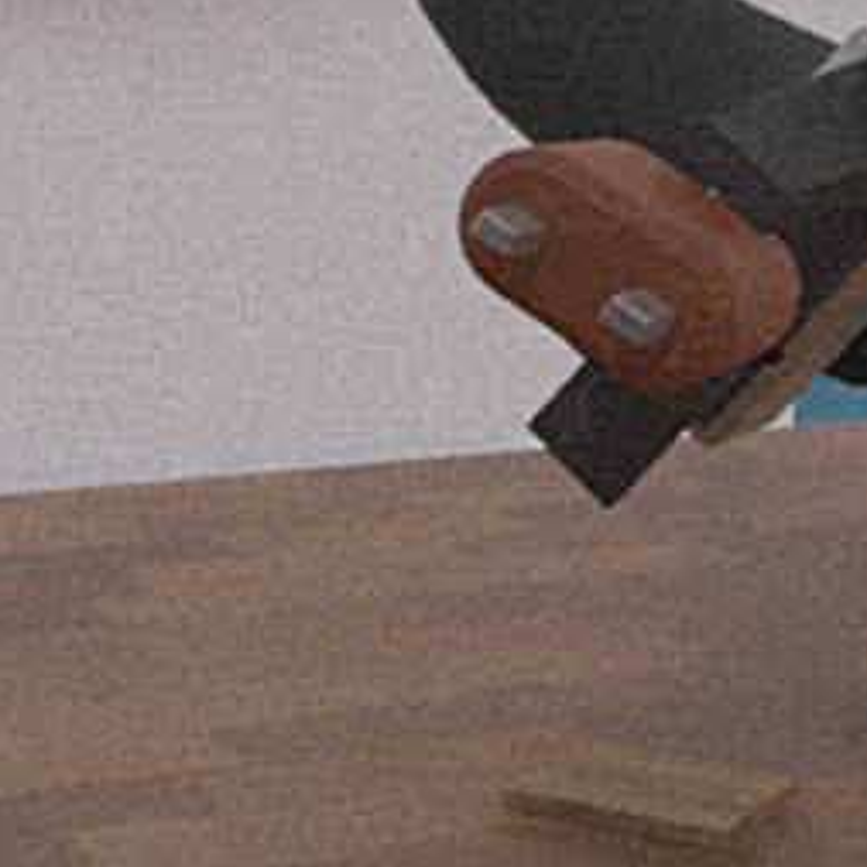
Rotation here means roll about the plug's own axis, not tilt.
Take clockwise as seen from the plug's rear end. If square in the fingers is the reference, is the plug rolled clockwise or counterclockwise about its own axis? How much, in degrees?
11 degrees clockwise
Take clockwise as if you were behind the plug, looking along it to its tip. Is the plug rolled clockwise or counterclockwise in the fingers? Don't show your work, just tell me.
clockwise
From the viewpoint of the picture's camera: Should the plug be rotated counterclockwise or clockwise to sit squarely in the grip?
clockwise
